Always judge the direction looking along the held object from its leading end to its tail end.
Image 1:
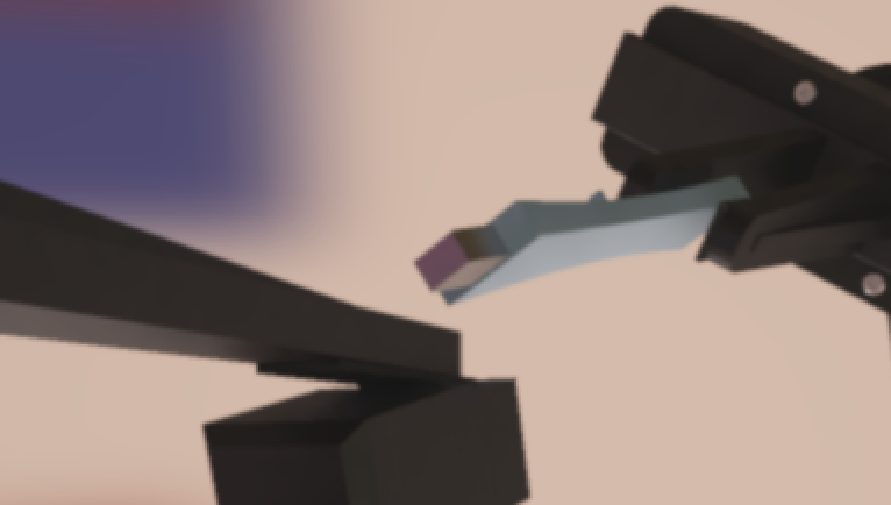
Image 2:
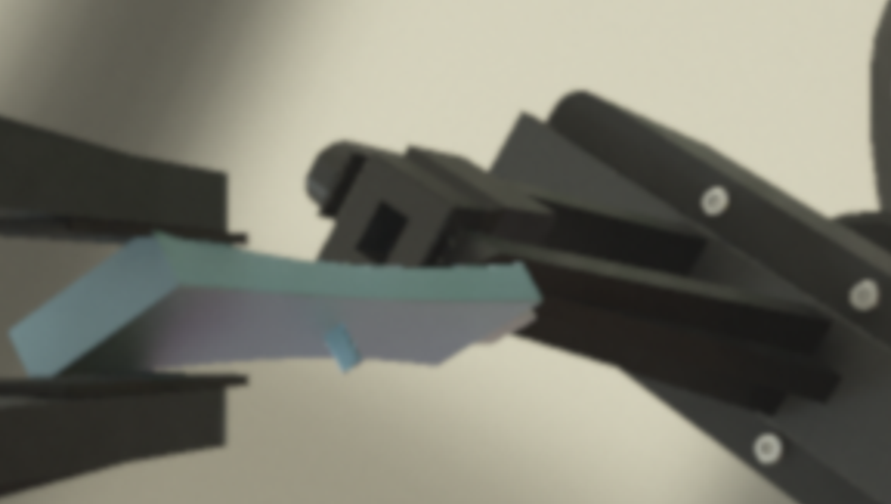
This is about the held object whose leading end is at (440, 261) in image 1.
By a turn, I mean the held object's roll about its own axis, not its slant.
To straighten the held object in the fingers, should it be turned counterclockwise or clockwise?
Counterclockwise
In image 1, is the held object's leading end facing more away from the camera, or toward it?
Toward
